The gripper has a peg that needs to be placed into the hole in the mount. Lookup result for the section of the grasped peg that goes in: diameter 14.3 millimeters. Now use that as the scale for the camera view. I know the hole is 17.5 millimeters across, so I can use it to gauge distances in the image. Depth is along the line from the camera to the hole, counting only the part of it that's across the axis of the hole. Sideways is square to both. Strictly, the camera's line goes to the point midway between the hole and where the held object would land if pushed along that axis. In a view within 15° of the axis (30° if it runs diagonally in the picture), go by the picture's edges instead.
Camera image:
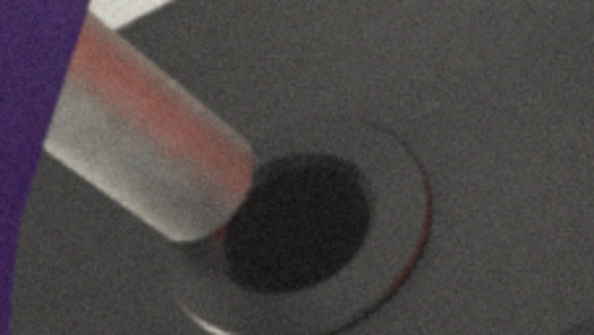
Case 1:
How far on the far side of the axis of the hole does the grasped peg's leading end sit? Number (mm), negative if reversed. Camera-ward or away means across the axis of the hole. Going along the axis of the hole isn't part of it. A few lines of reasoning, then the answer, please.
Tip at [212, 192], hole at [292, 221]
Gap along the axis ≈ 3.4 mm
Pushed straight in, it lands at [223, 209]
Its miss has a component of 44.4 px further from the camera
Scale that way ≈ 6.45 px/mm
Offset = 44.4 / 6.45 = 6.9 mm
=> +6.9
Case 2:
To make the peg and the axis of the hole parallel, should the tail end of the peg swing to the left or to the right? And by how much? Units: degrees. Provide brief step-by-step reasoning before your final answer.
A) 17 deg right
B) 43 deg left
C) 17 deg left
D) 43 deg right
Tip at [212, 192]
20 mm back along its center line: [92, 99]
If it were straight, that would be at [143, 76]
The difference has a component of 57.1 px to the left
At about 9.46 px/mm, that's 57.1 / 9.46 = 6.0 mm
Its tail end leans asin(6.0 / 20) = 17° that way, so its tip points to the right
=> A
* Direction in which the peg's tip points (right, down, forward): [0.54, 0.61, 0.58]
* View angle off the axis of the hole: 41 deg
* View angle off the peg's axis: 53 deg
